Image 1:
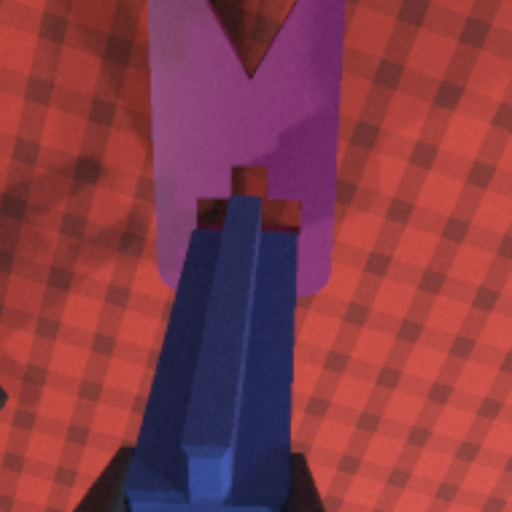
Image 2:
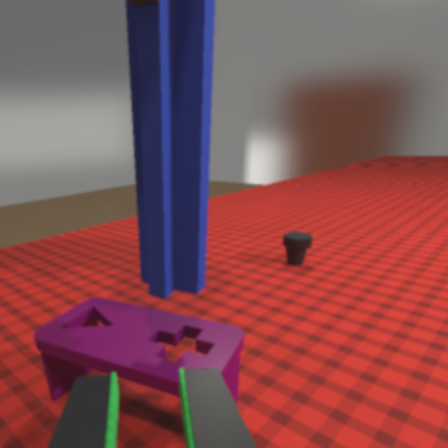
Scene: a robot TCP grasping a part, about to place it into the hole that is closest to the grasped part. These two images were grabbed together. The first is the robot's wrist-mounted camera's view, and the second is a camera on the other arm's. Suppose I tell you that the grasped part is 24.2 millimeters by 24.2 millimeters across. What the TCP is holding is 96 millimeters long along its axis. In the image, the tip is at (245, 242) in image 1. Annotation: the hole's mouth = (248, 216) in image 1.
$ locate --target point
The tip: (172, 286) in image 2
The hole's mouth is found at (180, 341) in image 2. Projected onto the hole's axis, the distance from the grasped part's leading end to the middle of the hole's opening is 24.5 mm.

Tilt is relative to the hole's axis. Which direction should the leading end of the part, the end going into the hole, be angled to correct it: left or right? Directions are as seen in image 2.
right
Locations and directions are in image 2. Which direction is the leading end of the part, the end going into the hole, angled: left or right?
left
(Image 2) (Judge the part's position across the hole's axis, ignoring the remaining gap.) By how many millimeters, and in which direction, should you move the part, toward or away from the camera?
1 mm toward the camera
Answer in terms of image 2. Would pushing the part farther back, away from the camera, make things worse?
Yes
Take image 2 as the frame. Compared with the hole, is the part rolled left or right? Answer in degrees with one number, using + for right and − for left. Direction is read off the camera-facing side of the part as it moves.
0
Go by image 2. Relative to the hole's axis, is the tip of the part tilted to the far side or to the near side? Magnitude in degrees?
Far side, 2°
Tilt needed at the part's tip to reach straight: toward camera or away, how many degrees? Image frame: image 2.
Toward, 2°
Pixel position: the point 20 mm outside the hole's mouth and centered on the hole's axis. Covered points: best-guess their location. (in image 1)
(245, 246)
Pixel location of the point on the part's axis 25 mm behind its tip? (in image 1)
(238, 293)
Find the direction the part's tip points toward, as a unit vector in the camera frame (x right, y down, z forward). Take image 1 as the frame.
[0.02, -0.51, 0.86]
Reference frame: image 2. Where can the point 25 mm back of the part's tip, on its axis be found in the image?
(171, 223)
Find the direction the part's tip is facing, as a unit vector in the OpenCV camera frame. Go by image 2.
[0.02, 0.89, 0.45]
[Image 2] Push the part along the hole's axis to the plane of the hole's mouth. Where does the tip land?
(174, 340)
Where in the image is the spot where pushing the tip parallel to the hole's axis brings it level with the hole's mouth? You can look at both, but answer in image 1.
(249, 206)
